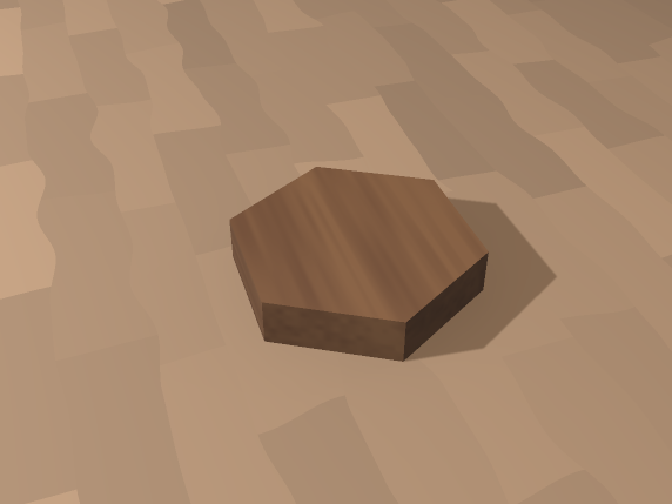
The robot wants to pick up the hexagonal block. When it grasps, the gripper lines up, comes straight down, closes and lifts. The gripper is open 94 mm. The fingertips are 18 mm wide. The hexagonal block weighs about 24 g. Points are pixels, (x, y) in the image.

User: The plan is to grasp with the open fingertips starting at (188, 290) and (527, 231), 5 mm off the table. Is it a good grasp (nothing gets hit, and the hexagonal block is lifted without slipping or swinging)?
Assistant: Yes
